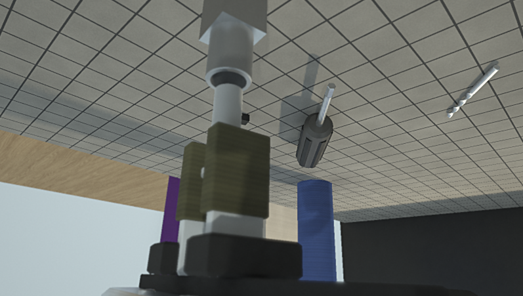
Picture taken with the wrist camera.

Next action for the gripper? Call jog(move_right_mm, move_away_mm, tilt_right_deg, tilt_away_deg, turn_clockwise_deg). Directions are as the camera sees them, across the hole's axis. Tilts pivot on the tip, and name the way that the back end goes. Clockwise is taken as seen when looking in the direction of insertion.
jog(-0.4, -0.2, 0, 0, 0)
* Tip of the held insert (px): (228, 91)
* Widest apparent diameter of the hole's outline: 37 px
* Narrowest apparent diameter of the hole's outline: 20 px
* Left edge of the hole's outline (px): (210, 80)
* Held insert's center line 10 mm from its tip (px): (227, 115)
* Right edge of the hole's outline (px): (246, 83)
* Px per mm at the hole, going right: 2.7
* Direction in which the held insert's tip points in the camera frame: [0.04, -0.92, 0.38]
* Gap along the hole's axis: 4.1 mm
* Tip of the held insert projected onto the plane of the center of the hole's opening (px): (229, 82)
